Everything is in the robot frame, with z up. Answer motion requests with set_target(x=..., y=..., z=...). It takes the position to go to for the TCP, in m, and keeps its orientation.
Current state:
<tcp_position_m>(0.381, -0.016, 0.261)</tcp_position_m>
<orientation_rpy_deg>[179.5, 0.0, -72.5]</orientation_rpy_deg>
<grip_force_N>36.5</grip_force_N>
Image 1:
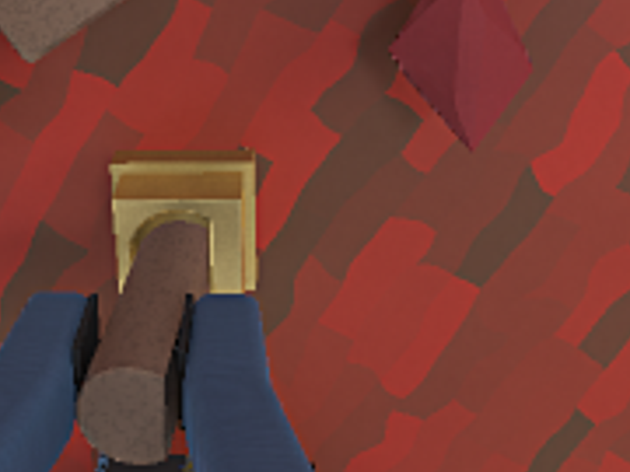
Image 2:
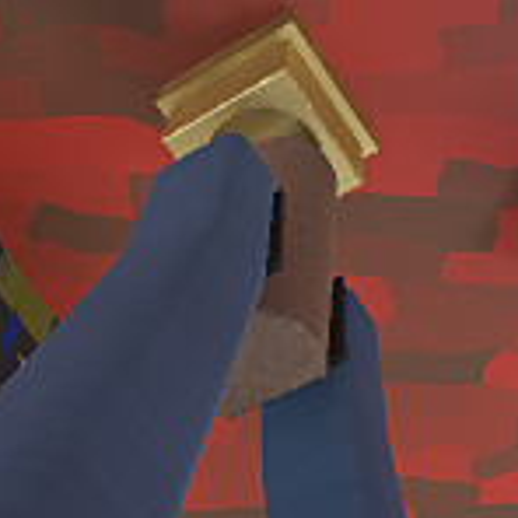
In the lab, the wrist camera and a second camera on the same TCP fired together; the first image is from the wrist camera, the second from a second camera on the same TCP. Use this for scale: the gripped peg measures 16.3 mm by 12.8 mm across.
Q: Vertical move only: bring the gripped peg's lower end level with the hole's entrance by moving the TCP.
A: set_target(x=0.381, y=-0.016, z=0.253)
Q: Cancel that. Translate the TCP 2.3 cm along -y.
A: set_target(x=0.381, y=-0.039, z=0.261)
